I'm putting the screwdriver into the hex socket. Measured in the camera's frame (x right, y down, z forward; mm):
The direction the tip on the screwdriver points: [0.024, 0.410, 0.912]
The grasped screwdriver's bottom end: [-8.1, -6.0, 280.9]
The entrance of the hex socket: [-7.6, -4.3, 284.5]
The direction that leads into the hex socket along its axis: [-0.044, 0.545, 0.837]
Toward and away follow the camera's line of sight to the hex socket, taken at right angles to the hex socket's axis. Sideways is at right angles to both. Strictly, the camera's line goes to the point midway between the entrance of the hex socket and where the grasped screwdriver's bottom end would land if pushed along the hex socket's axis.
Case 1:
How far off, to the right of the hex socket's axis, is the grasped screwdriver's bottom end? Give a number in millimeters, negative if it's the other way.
-0.7
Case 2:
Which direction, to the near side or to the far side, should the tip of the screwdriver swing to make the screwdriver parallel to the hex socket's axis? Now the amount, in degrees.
9 degrees to the near side
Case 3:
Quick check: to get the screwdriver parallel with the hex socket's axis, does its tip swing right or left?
left
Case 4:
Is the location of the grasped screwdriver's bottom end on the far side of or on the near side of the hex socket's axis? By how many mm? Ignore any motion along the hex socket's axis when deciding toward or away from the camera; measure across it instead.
0.6 mm to the near side
